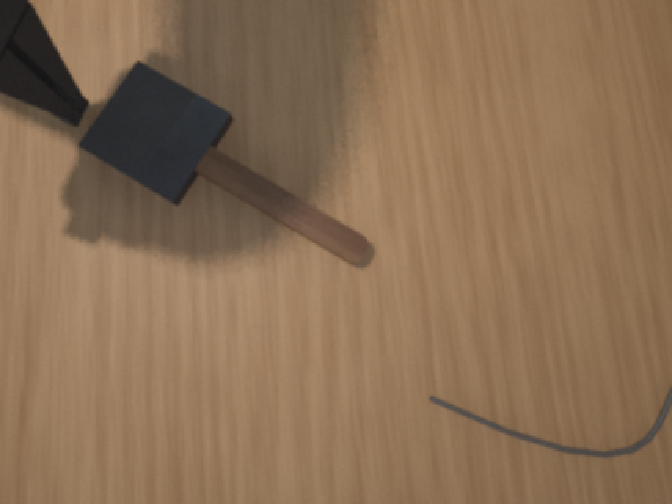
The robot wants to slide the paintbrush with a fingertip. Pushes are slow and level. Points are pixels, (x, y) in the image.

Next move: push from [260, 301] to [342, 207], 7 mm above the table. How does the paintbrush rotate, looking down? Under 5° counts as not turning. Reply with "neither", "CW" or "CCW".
CCW
